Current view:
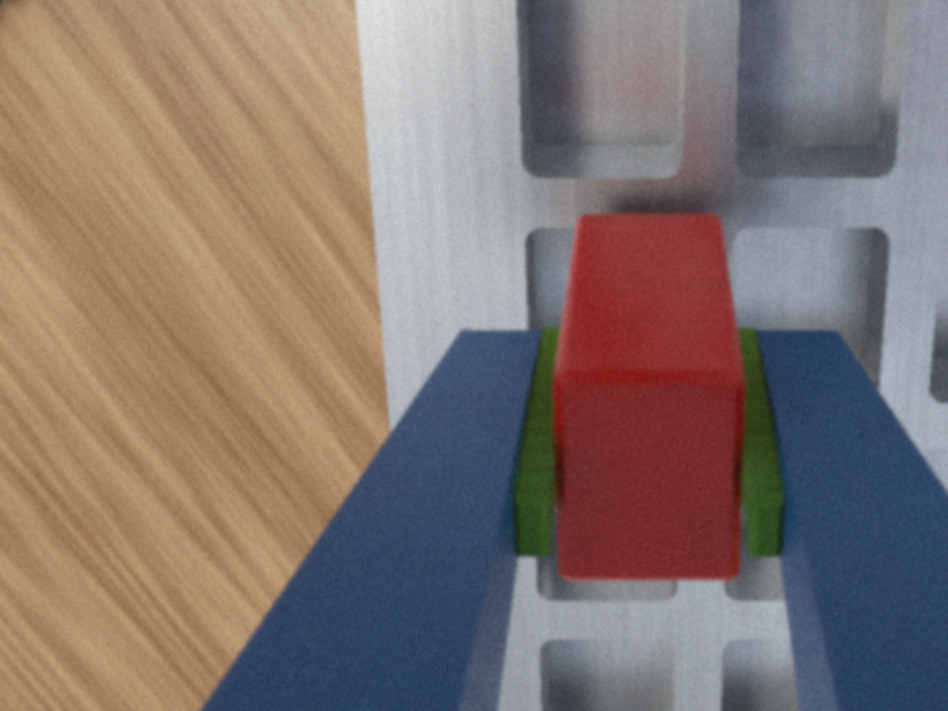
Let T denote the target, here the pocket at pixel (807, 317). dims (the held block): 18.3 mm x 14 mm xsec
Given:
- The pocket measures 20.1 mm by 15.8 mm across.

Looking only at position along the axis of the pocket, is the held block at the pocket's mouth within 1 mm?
No
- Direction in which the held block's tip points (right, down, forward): [0.00, -0.36, 0.93]
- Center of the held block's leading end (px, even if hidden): (649, 298)
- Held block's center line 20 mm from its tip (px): (649, 396)

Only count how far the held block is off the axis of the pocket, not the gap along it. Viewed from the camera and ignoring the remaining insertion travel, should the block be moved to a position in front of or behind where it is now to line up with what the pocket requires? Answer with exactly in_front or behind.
behind

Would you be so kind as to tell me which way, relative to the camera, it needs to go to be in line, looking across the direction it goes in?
Away from the camera
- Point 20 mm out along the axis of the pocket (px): (834, 415)
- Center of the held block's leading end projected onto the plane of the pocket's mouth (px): (649, 278)

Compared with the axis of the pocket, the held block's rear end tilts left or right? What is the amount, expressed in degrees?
0.1° left
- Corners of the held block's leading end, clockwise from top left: (584, 218), (714, 218), (711, 374), (586, 374)
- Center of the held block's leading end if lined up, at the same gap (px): (813, 338)
